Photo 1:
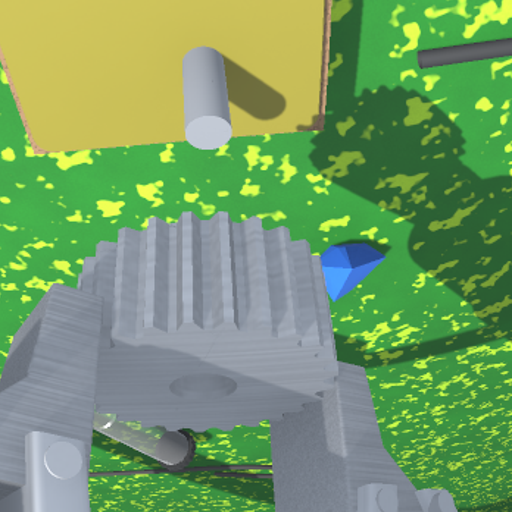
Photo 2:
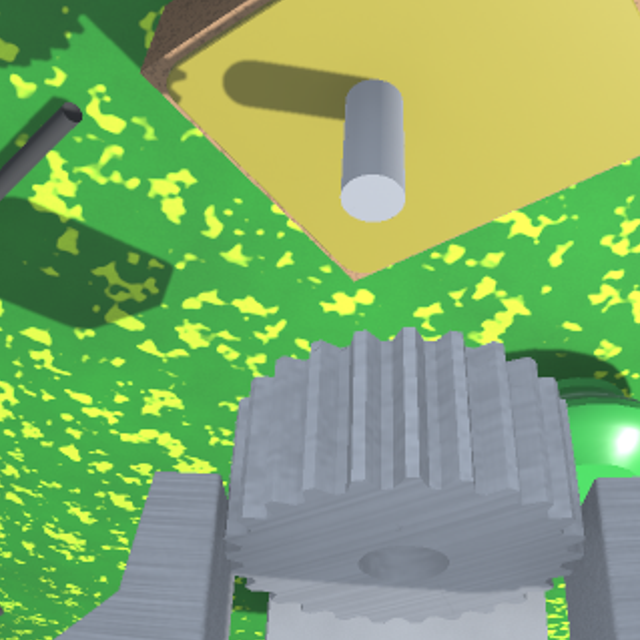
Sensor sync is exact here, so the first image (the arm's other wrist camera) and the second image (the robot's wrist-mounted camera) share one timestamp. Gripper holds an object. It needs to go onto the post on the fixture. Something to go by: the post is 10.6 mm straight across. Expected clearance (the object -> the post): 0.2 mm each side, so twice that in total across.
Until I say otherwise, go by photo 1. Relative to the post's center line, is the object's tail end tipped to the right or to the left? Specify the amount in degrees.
1 degree left
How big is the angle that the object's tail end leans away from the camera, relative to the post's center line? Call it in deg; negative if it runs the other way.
0
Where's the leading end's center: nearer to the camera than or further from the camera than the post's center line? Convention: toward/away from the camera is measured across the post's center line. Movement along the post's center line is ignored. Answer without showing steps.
nearer
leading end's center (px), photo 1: (201, 289)
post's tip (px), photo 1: (208, 133)
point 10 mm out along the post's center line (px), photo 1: (210, 165)
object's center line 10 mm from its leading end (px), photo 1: (202, 338)
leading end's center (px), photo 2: (402, 431)
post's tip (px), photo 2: (372, 198)
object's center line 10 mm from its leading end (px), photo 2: (403, 498)
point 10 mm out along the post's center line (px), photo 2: (372, 242)
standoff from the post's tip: 43.2 mm
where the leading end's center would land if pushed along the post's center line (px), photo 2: (399, 203)
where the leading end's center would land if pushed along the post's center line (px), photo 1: (193, 123)
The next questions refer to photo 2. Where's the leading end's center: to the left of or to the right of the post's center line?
right
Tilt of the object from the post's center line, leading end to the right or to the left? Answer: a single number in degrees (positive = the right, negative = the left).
-1
